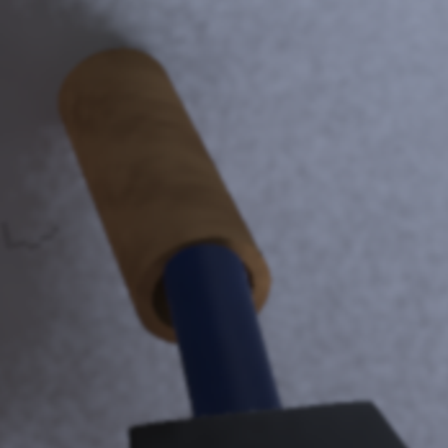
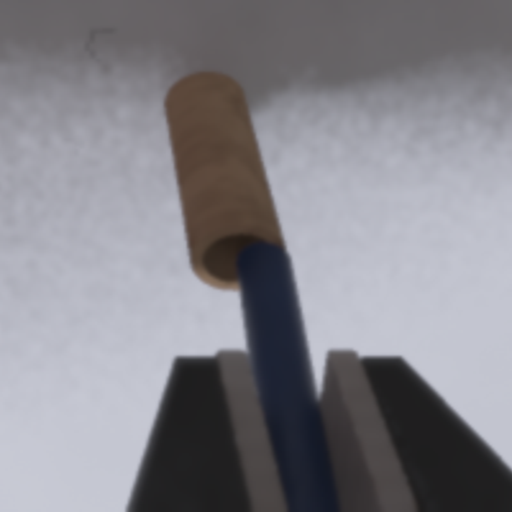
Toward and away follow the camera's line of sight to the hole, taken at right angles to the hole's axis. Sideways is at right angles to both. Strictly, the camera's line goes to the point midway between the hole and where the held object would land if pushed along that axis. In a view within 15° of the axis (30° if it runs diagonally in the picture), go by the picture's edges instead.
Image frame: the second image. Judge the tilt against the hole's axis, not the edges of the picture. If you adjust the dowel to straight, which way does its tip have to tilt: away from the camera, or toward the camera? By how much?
Toward the camera, 9 degrees

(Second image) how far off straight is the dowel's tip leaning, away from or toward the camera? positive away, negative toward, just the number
+9°

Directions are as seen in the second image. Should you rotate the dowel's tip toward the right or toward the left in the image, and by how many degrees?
Toward the left, 3°

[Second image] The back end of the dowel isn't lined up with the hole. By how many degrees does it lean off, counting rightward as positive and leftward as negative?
-3°

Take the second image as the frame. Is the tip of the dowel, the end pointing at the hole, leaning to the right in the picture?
Yes

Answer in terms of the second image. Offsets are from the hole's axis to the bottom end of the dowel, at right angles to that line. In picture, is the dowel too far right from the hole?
Yes
